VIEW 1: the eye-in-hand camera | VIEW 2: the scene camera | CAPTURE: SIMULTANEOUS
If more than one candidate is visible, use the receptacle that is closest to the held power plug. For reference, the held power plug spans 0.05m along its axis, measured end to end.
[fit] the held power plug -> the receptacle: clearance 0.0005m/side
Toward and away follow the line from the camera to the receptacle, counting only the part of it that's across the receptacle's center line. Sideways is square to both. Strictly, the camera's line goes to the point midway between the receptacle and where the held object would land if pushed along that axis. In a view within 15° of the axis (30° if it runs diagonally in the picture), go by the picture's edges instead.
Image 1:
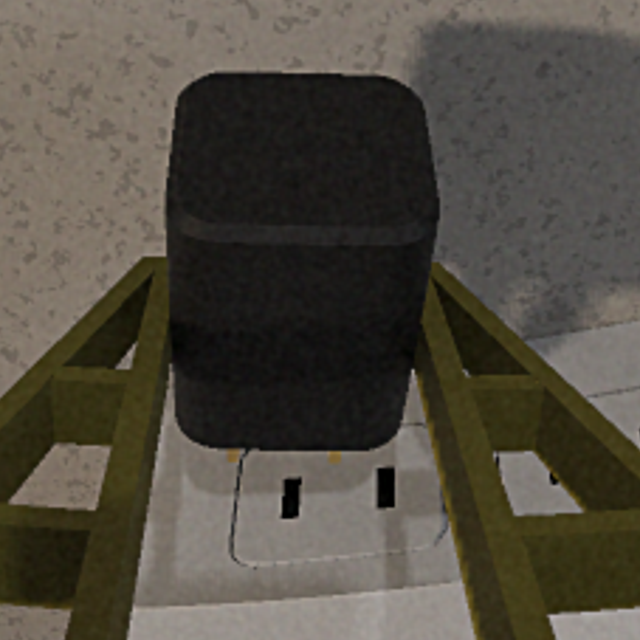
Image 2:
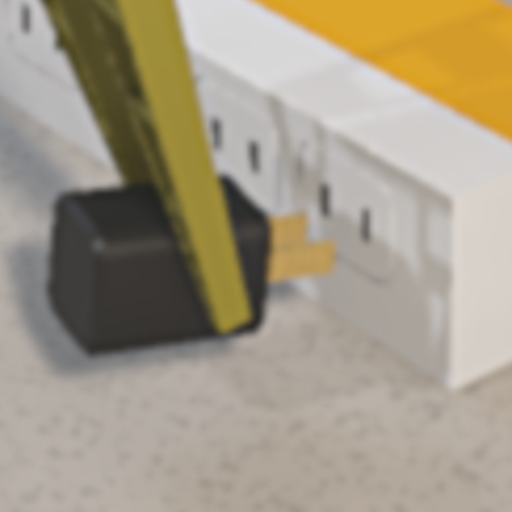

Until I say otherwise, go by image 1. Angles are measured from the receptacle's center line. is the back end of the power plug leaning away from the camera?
no
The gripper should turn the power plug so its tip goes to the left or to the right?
So the tip goes to the right.
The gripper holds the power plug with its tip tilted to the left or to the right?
The tip is tilted to the left.
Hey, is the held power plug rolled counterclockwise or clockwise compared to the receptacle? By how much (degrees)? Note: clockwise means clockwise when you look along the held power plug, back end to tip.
counterclockwise, 2°
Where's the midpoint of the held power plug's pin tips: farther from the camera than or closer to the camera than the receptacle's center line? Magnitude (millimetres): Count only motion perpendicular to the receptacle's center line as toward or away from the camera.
farther, 1.7 mm
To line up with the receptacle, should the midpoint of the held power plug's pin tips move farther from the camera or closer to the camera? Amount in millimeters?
closer, 1.7 mm
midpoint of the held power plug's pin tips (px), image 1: (283,444)
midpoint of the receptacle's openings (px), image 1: (338,492)
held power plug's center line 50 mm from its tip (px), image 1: (302,147)
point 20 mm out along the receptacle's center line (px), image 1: (307,389)
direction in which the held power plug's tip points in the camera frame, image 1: [-0.01, 0.82, 0.57]
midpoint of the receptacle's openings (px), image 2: (345,212)
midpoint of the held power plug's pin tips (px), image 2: (320,242)
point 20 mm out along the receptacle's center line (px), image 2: (264,247)
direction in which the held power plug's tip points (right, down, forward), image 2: [0.88, -0.01, 0.48]
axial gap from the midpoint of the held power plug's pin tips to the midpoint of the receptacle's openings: 10.4 mm
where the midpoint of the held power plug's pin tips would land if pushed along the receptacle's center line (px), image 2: (362,224)
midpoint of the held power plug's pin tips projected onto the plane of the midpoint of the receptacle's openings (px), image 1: (300,495)
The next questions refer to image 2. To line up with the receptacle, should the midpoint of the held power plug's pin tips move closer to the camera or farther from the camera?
farther
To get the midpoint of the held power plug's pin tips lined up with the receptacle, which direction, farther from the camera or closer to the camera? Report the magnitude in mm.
farther, 3.9 mm
